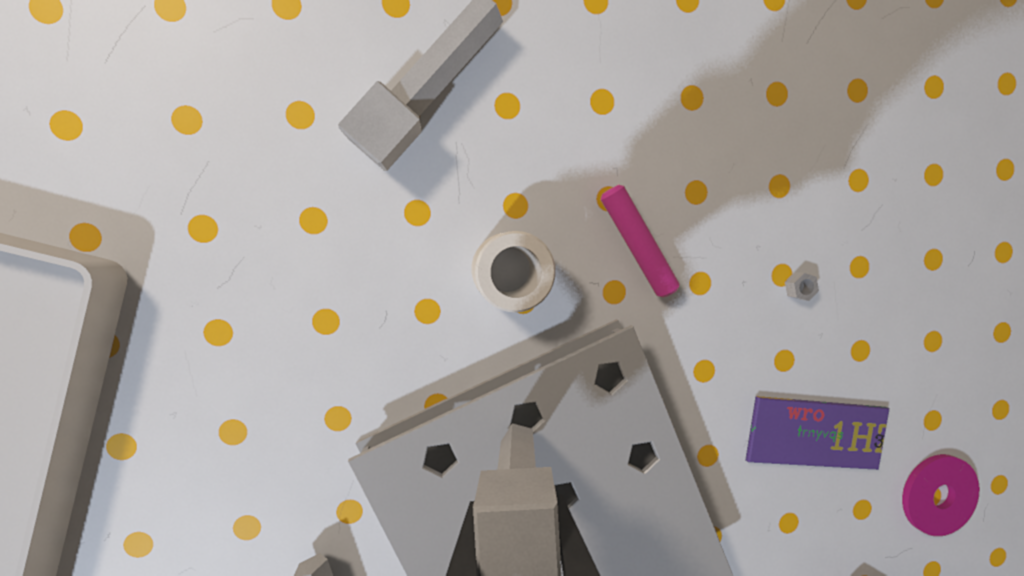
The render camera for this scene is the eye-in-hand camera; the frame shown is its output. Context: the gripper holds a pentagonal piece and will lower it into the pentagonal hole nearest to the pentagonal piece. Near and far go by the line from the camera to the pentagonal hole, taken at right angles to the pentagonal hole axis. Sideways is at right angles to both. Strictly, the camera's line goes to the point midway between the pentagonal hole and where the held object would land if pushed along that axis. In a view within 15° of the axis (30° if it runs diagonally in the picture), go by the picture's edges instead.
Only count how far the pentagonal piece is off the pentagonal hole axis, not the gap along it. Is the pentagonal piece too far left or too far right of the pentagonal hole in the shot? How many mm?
Left, 7 mm
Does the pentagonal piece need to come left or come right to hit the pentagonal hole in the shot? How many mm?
Right, 7 mm
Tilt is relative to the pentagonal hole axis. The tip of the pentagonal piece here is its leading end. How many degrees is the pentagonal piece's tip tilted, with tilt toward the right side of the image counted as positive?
6.9°
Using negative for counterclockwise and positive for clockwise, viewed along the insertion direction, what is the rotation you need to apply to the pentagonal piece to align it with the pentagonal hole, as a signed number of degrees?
-20.4°
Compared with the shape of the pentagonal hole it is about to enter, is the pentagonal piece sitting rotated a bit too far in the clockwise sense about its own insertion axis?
Yes
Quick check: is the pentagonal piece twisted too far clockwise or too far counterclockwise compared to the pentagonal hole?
clockwise
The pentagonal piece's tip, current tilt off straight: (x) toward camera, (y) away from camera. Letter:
y
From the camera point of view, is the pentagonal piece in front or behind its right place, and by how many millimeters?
Behind, 5 mm
